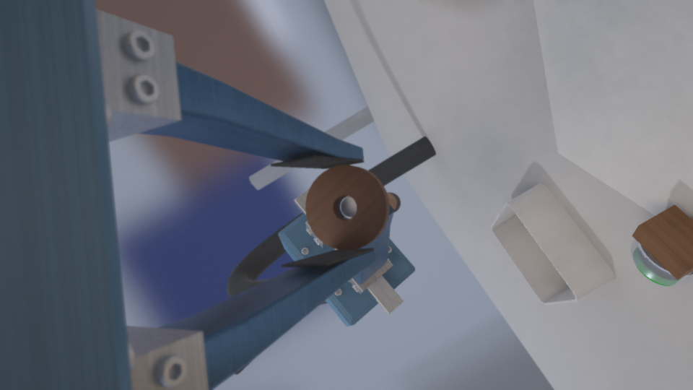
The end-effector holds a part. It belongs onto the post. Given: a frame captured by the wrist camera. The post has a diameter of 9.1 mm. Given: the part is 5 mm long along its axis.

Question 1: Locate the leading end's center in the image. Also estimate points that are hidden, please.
(349, 207)

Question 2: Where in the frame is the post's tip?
(350, 207)

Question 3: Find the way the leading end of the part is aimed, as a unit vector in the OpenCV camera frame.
[0.31, -0.01, 0.95]

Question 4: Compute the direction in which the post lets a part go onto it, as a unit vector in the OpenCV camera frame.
[0.31, 0.00, 0.95]

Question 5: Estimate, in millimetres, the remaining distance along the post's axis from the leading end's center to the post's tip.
1.5 mm

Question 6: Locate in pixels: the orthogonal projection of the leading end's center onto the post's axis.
(349, 207)

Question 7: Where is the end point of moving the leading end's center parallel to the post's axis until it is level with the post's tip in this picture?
(350, 207)
